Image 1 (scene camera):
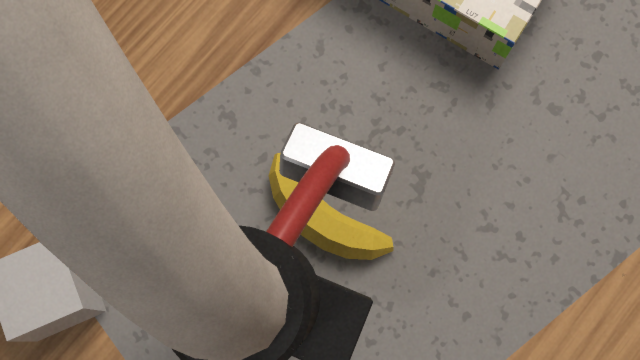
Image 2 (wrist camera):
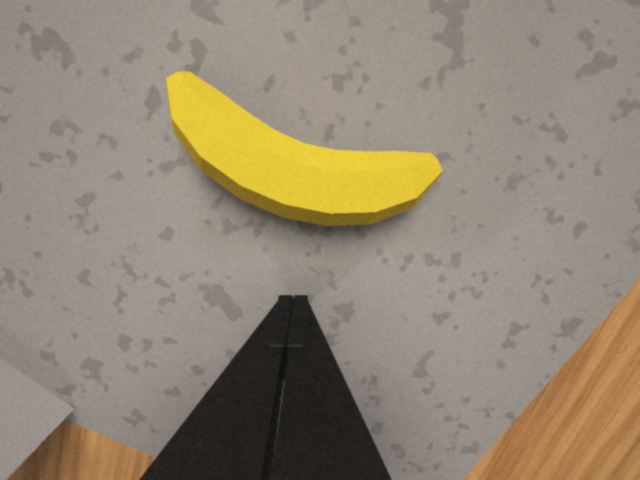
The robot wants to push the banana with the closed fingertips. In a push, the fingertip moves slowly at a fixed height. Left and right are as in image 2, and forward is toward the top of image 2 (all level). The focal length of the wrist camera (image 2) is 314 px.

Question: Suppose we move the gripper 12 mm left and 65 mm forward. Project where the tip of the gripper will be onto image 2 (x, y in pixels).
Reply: [257, 150]

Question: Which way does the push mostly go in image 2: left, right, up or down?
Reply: up

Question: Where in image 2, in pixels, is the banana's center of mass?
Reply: [297, 167]

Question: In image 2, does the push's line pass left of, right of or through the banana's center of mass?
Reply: Left of it

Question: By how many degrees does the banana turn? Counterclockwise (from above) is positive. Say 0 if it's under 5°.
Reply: -32
